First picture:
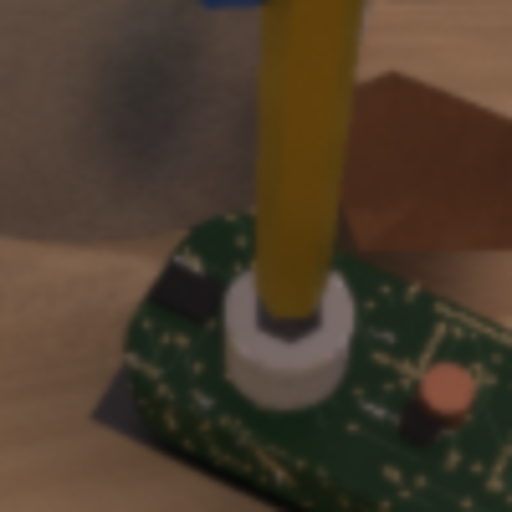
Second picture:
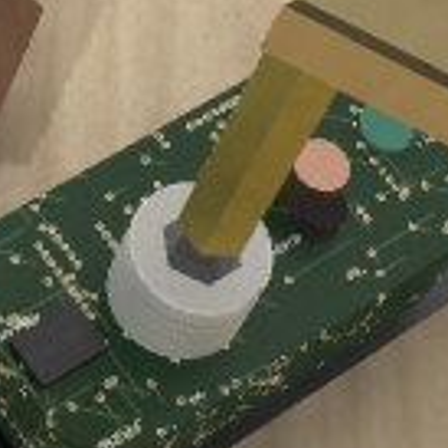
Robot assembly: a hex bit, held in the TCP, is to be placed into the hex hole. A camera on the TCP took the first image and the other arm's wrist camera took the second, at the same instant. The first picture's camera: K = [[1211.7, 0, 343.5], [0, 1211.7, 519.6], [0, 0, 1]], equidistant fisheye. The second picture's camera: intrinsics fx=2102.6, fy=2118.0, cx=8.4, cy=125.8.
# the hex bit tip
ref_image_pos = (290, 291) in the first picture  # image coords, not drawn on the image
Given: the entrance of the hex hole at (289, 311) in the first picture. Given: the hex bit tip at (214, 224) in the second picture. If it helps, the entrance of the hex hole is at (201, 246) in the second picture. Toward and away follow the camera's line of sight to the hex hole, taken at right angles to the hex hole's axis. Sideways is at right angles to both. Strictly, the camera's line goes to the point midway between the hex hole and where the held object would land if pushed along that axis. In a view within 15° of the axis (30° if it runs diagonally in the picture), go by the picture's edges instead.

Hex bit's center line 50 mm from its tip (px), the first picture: (312, 24)
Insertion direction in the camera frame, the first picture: [-0.08, 0.33, 0.94]
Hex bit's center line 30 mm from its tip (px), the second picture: (291, 86)
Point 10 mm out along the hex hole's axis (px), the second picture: (224, 205)
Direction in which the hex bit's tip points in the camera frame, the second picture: [-0.17, 0.50, 0.85]
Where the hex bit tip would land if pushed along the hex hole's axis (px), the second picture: (202, 246)
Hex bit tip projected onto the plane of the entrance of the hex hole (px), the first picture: (289, 311)
